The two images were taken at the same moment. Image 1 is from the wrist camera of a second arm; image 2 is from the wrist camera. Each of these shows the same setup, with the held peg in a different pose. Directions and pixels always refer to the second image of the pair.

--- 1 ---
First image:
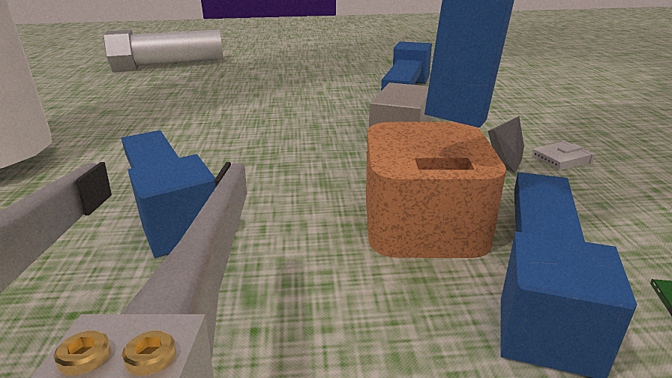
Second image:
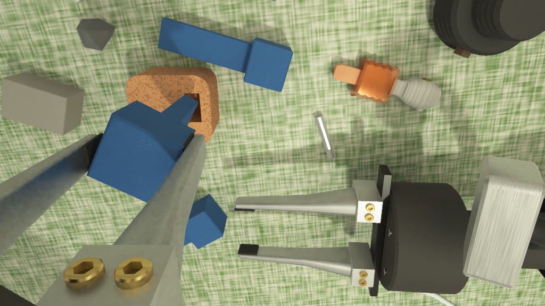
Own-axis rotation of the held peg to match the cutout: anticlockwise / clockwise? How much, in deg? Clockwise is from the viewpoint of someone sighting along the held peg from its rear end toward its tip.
Anticlockwise, 29°
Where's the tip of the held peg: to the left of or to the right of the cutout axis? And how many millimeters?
Left, 1 mm
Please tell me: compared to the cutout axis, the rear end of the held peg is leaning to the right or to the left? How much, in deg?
Right, 1°
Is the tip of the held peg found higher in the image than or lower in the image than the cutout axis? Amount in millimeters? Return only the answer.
Higher, 3 mm
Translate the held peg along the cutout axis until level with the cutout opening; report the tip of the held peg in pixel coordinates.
(191, 104)
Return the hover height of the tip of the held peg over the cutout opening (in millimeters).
19 mm

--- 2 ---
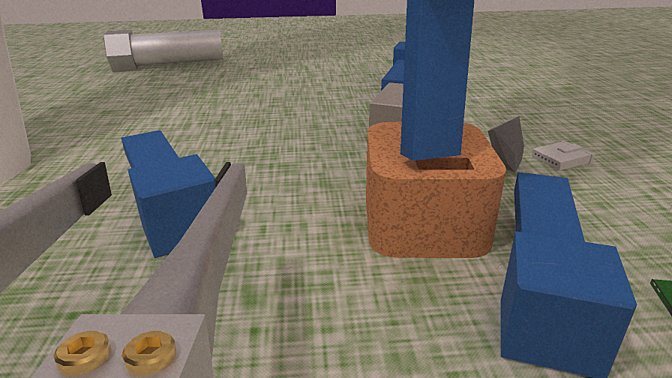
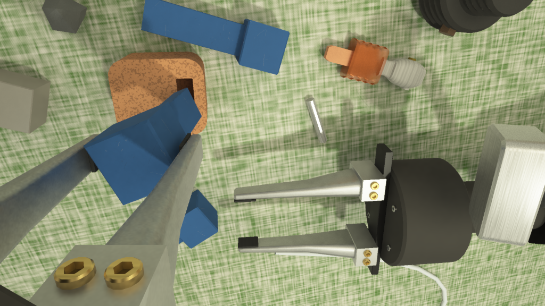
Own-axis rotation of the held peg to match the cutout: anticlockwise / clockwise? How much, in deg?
Clockwise, 22°
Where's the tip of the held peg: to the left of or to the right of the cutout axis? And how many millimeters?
Right, 1 mm
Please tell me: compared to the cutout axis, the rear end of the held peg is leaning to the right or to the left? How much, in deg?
Left, 10°
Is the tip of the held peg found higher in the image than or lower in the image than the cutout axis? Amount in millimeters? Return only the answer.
Lower, 6 mm
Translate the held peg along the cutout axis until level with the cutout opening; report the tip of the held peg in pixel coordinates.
(188, 103)
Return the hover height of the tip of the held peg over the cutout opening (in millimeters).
4 mm

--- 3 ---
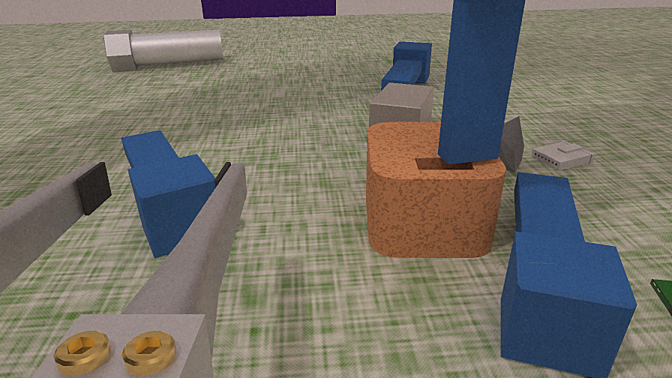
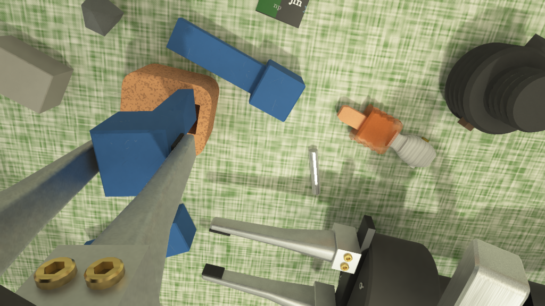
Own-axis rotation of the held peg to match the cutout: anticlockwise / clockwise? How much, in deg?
Clockwise, 14°
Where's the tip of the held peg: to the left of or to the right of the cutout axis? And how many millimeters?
0 mm
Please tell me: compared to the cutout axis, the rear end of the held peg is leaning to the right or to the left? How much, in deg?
0°
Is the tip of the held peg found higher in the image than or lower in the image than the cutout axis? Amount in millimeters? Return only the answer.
Higher, 10 mm
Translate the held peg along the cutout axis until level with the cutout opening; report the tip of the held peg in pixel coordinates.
(187, 104)
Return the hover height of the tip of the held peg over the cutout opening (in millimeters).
2 mm

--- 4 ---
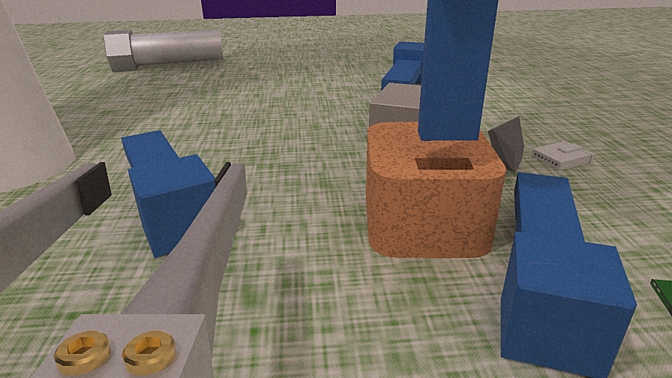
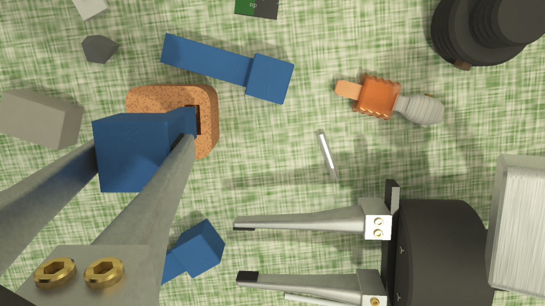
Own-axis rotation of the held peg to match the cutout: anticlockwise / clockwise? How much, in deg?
0°
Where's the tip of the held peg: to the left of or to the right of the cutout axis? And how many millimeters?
0 mm
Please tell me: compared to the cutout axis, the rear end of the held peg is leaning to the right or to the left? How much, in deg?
0°
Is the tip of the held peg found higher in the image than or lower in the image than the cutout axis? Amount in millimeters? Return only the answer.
0 mm
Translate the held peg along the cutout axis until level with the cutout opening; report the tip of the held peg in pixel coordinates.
(192, 119)
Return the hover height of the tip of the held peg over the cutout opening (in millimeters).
12 mm

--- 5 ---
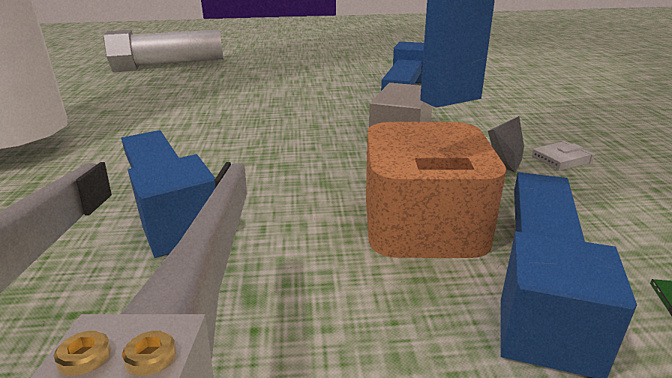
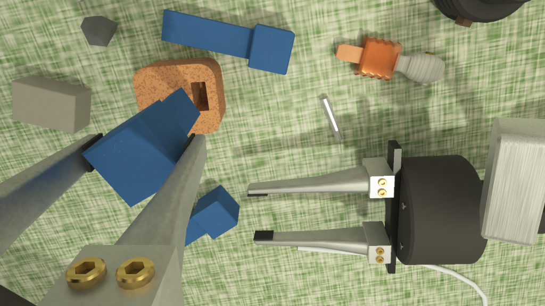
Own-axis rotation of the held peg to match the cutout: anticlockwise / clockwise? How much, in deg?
Clockwise, 27°
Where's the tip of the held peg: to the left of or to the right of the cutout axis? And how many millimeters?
Left, 5 mm
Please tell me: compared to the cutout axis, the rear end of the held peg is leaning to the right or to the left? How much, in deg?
0°
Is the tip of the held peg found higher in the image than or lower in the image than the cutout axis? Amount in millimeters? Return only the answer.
Higher, 1 mm
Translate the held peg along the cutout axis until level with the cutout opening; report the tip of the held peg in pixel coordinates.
(192, 95)
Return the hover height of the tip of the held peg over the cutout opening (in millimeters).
24 mm
